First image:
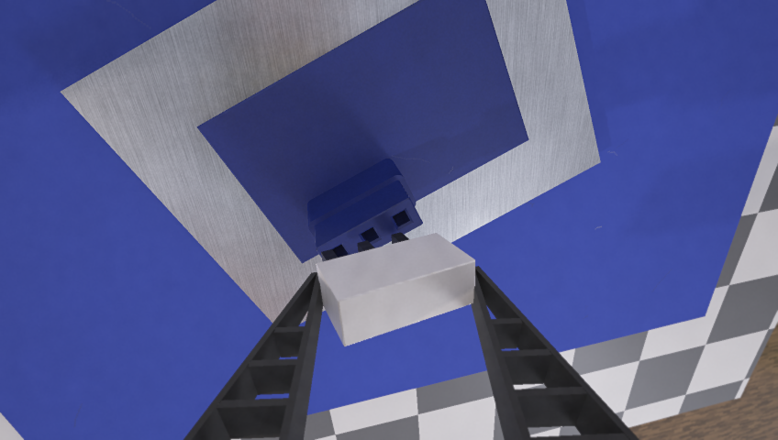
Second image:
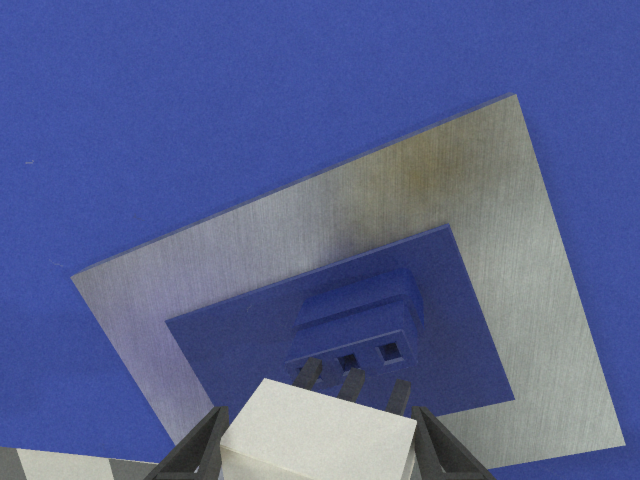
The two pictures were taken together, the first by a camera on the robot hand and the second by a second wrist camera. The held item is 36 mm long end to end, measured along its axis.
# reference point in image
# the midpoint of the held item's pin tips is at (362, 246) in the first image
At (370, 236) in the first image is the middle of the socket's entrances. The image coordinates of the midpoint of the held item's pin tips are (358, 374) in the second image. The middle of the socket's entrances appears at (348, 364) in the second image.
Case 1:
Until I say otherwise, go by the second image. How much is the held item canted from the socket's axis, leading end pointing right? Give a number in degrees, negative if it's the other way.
+11

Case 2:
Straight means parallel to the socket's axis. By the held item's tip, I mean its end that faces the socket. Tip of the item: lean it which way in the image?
Left

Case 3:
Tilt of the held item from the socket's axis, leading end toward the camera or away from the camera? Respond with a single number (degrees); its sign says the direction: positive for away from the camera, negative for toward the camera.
-8

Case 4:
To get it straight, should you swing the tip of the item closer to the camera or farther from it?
farther

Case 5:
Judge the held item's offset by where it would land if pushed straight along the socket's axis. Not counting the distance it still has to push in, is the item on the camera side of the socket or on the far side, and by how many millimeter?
On the camera side, 1.1 mm.

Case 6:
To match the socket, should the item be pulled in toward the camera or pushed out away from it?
Pushed out

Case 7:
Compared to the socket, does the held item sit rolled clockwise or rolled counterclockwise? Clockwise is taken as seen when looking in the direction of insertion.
Clockwise

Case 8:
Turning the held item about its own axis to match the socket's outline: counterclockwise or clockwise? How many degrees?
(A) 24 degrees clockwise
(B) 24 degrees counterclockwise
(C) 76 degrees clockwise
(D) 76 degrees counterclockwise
B
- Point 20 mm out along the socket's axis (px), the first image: (381, 269)
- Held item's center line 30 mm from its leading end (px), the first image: (401, 290)
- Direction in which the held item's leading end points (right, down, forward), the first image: [-0.39, -0.32, 0.86]
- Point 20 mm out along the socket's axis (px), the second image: (337, 415)
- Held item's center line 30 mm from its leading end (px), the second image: (312, 468)
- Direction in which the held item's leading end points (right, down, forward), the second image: [0.38, -0.42, 0.82]
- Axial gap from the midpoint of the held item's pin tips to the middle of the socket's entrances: 4.6 mm
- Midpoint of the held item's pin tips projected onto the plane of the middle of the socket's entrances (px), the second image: (360, 363)
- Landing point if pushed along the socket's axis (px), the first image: (360, 239)
